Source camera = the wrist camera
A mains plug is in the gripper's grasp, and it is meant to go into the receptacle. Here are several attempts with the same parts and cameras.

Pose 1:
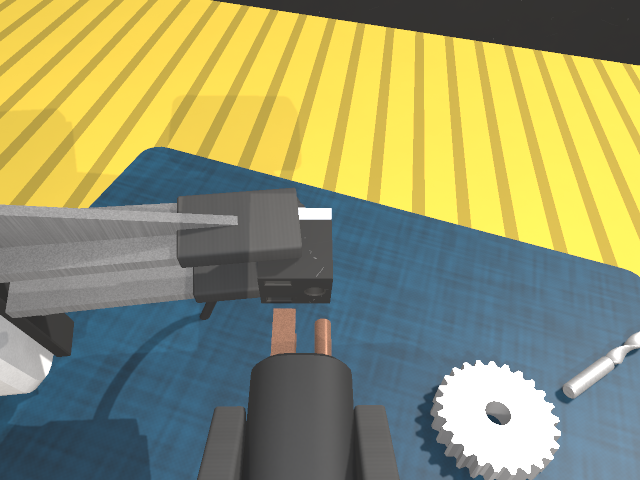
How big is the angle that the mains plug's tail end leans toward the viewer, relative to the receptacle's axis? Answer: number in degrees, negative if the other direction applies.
15
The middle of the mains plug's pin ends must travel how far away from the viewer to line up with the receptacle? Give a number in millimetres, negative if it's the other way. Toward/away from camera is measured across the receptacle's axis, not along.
0
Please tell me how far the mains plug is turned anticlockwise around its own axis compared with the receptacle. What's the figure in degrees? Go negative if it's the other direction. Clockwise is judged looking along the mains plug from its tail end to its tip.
1
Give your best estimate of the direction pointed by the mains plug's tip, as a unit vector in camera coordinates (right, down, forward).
[0.00, -0.73, 0.68]

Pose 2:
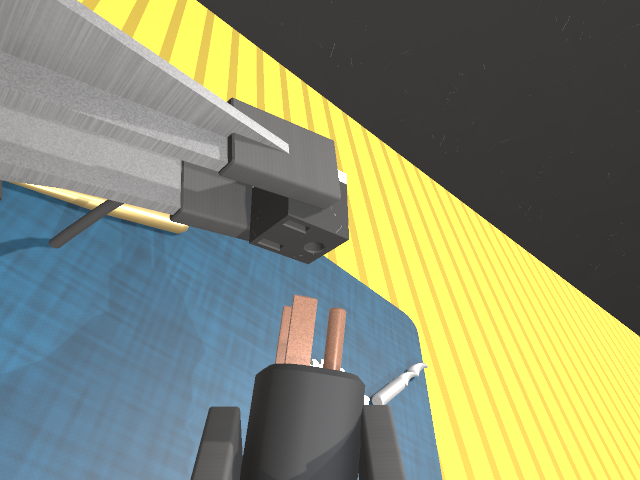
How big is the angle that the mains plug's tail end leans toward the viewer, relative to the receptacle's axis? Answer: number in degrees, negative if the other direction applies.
-8
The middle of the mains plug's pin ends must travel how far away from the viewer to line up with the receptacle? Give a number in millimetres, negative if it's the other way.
-1
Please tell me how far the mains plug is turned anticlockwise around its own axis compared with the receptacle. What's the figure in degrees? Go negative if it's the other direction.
22
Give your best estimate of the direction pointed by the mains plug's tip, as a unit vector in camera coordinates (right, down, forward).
[0.11, -0.92, 0.37]

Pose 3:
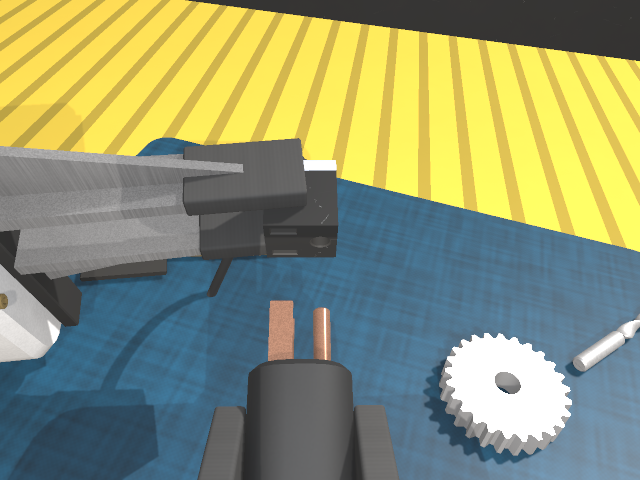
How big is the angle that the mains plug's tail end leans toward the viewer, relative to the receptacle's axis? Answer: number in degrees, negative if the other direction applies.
0
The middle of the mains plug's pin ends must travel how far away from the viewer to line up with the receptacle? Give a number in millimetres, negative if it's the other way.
0
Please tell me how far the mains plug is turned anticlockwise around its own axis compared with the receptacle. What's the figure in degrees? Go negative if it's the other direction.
0
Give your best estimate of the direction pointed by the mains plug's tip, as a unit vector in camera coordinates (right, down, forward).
[-0.01, -0.87, 0.50]

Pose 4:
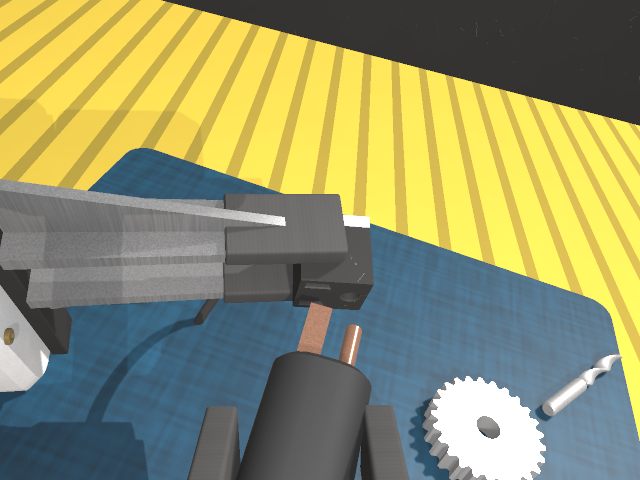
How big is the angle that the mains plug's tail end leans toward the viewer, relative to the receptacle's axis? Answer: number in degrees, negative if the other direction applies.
11
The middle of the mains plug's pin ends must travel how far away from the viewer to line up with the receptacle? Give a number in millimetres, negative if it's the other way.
4
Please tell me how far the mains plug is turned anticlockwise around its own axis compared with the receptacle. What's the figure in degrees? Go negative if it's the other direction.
2
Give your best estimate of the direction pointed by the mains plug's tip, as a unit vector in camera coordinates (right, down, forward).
[0.23, -0.74, 0.63]

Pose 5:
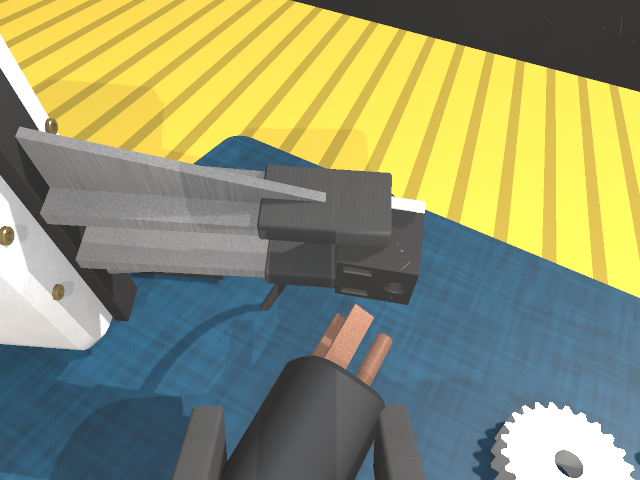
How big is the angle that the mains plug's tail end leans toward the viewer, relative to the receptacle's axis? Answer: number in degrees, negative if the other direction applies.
1
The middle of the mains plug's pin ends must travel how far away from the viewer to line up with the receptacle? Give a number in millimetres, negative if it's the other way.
-7
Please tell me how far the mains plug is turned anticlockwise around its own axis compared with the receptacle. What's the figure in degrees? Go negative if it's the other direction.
-23
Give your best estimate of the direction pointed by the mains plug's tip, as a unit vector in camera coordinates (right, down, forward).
[0.49, -0.75, 0.45]

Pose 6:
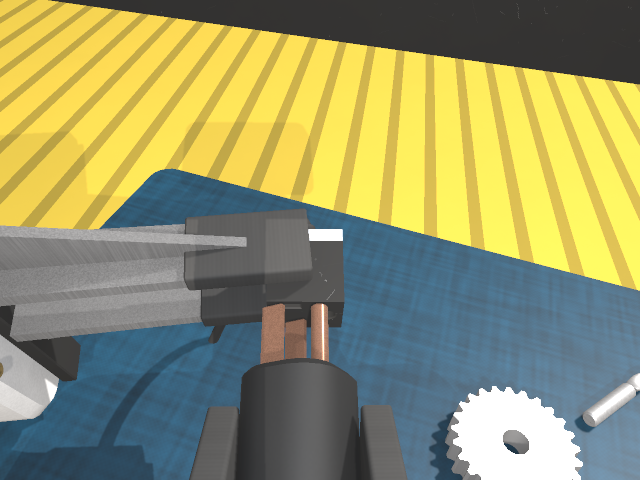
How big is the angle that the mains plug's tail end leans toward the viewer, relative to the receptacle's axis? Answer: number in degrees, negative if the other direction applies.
0
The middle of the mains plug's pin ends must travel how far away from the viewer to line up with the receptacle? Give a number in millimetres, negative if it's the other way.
6
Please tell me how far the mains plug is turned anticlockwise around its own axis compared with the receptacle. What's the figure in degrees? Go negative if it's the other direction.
28
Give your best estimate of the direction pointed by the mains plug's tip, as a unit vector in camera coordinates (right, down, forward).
[-0.01, -0.87, 0.50]

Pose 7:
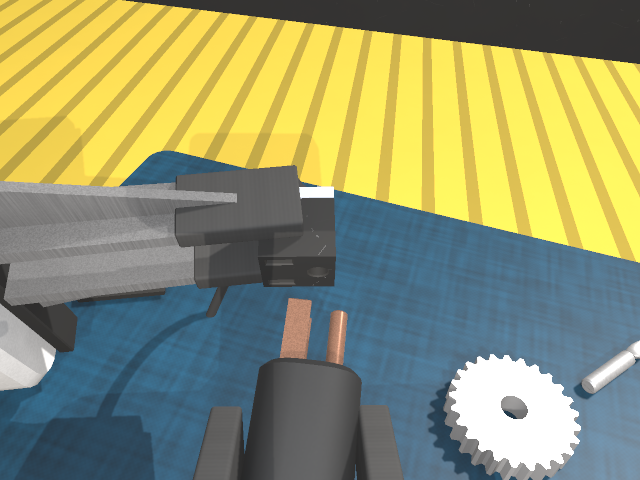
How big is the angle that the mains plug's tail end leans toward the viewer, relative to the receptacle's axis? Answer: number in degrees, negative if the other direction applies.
0
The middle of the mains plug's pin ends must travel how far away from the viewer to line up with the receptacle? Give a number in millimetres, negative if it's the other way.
0
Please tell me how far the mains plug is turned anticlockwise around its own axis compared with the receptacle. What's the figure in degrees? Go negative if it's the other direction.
-1
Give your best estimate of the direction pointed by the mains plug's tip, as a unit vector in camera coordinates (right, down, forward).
[0.11, -0.86, 0.50]

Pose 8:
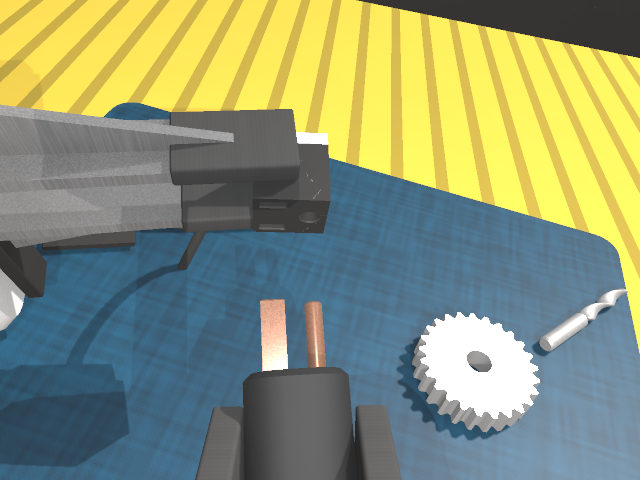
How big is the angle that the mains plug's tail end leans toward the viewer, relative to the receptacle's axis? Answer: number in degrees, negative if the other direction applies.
-9
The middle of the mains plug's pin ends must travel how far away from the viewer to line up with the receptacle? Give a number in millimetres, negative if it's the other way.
0
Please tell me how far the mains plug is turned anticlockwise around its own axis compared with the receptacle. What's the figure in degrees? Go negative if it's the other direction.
2
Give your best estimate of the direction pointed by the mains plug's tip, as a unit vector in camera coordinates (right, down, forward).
[-0.07, -0.95, 0.32]
